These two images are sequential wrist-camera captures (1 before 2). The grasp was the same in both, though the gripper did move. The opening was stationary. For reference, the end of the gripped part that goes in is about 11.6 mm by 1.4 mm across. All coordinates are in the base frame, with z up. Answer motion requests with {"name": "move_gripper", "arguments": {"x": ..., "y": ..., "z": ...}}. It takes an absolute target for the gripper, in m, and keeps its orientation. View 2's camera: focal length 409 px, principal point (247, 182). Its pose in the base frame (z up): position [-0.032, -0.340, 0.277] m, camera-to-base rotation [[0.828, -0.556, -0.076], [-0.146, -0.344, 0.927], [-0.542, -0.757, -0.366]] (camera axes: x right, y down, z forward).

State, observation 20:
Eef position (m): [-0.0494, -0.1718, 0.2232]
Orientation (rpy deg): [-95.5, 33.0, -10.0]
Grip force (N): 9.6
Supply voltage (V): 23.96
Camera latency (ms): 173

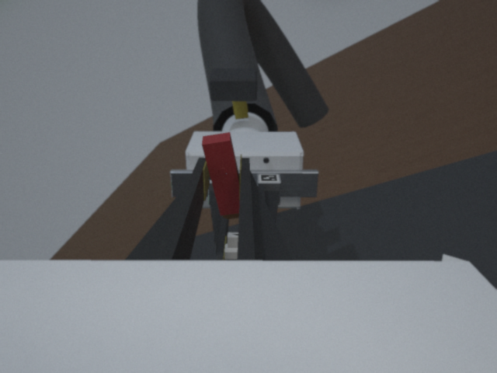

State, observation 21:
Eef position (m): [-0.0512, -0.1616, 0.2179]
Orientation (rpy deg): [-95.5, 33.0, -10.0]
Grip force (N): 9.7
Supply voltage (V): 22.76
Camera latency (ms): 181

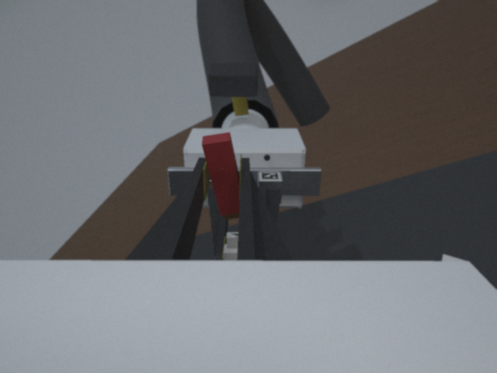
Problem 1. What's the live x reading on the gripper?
-0.0512
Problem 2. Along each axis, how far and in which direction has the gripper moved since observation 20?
[-0.0018, 0.0102, -0.0053]
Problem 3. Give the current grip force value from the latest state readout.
9.7 N
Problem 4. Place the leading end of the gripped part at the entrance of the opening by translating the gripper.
{"name": "move_gripper", "arguments": {"x": -0.0536, "y": -0.1591, "z": 0.2065}}
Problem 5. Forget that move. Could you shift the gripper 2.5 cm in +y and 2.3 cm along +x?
{"name": "move_gripper", "arguments": {"x": -0.0282, "y": -0.1366, "z": 0.2179}}
